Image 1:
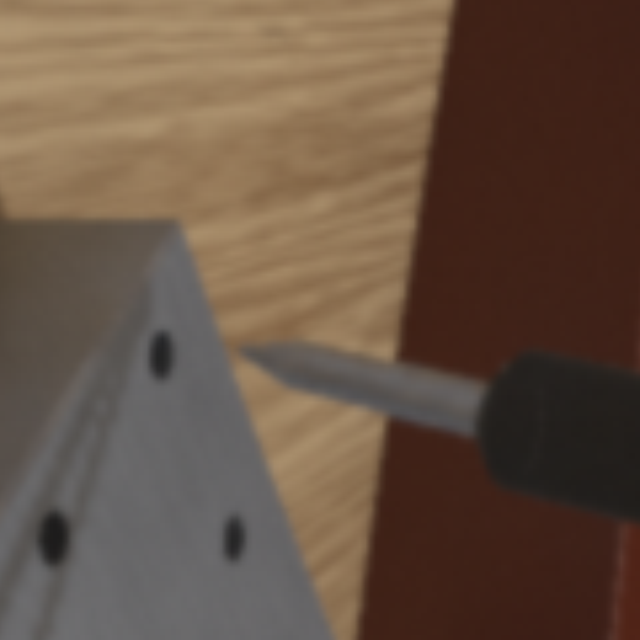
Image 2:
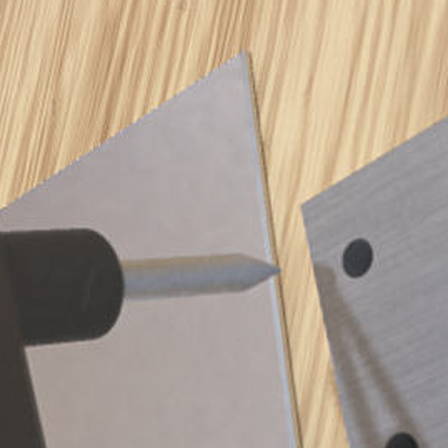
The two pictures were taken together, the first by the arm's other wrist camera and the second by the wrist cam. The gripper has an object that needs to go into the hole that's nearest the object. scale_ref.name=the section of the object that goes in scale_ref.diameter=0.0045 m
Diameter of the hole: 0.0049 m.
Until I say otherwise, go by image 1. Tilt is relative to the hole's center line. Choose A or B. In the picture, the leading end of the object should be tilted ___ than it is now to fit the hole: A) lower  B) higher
A
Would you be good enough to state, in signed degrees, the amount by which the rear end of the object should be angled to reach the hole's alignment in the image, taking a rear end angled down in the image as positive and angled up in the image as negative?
-10°
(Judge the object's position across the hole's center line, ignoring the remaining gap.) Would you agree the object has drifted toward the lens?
Yes
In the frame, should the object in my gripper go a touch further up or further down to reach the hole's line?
down
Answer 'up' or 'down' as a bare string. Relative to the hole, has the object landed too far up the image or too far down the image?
up
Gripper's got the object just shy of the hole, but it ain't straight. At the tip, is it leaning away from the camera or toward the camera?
Away
